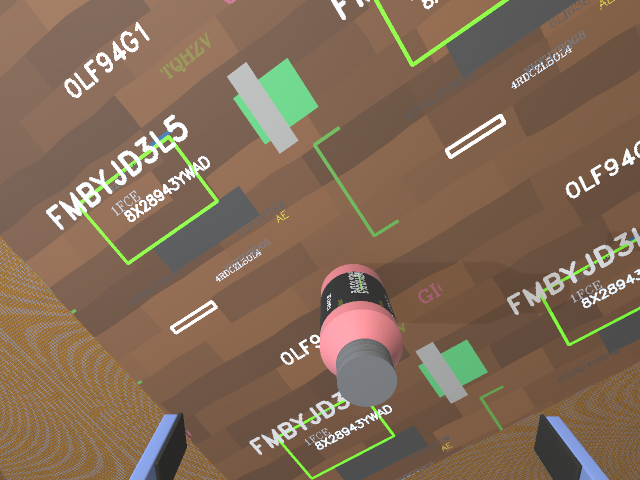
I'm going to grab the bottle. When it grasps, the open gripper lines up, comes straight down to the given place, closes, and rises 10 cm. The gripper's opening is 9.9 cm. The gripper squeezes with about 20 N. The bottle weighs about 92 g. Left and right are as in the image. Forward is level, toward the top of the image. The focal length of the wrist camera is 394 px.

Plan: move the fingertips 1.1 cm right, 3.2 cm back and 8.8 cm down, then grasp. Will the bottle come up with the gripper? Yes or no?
Yes

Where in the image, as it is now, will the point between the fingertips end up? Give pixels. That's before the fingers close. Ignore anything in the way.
[365, 353]

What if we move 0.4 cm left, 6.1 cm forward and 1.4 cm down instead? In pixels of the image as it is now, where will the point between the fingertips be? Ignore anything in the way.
[346, 207]

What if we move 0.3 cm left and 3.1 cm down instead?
[344, 365]
